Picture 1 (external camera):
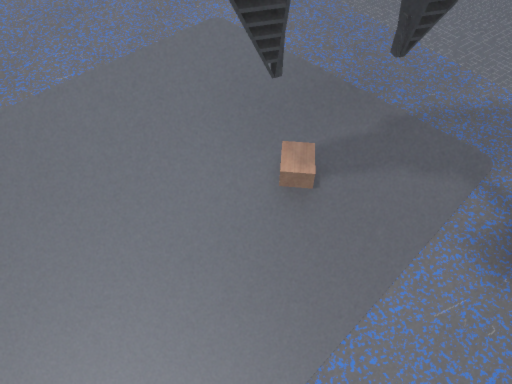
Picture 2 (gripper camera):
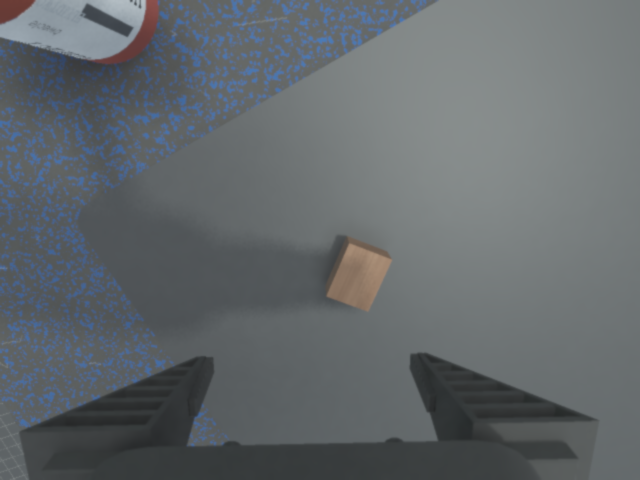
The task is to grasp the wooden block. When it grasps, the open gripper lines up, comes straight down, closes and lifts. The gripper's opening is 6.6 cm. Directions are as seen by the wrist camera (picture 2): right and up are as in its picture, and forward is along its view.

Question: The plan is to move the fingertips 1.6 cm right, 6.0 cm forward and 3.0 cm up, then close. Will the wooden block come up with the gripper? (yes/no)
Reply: yes

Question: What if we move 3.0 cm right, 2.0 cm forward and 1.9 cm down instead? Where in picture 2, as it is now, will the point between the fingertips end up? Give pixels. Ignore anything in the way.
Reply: (392, 397)

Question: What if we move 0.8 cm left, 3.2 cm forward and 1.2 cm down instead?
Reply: (294, 370)

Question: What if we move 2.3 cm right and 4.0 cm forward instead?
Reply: (367, 336)

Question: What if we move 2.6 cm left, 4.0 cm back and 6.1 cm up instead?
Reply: (204, 161)

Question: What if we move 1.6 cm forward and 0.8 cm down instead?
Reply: (313, 372)

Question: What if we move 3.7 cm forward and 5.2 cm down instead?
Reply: (313, 462)

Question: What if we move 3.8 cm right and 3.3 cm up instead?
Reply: (423, 266)
